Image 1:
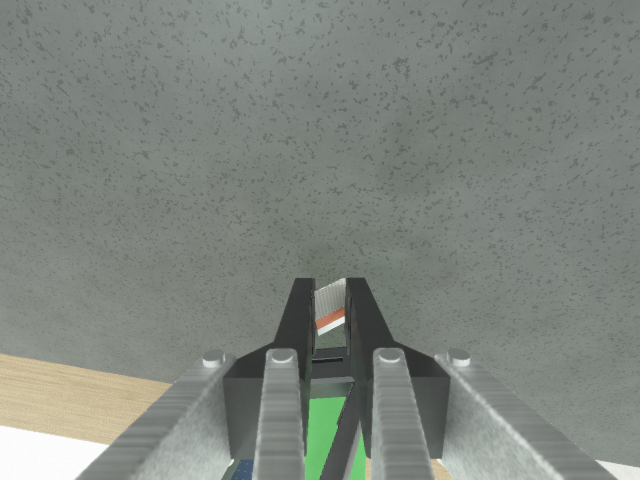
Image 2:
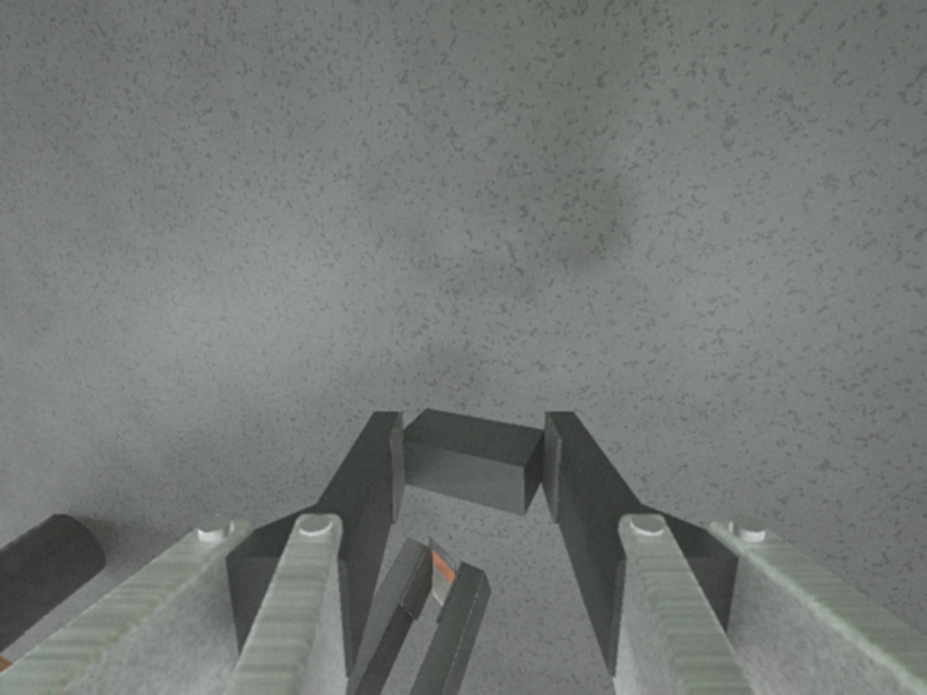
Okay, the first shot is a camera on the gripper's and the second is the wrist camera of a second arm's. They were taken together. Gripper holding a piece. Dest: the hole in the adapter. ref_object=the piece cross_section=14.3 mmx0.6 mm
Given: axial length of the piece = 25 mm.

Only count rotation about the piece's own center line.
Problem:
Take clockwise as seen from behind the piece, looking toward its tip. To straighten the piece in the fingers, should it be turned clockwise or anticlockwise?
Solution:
Clockwise
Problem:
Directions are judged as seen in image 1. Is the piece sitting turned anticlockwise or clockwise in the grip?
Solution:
Anticlockwise
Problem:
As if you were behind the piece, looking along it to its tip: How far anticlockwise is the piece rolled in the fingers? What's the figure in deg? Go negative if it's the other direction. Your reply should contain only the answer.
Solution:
27
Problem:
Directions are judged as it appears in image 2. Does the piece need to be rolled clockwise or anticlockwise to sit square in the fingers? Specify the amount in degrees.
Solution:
Anticlockwise, 27°
